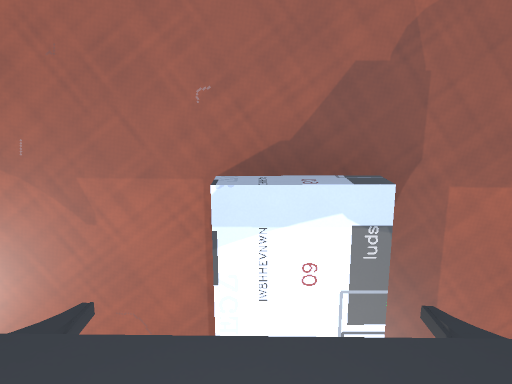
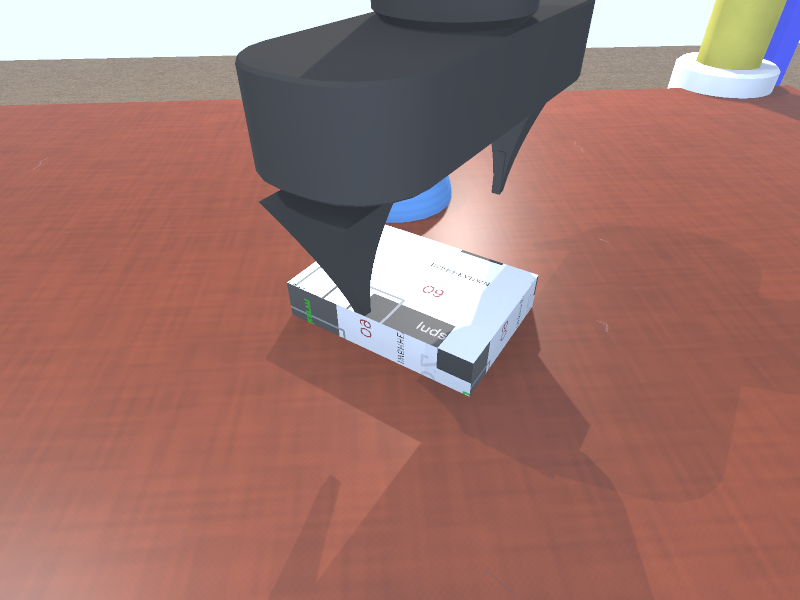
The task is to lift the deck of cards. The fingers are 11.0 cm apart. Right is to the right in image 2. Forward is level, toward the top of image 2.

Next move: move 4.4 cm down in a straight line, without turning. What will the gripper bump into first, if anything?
The table
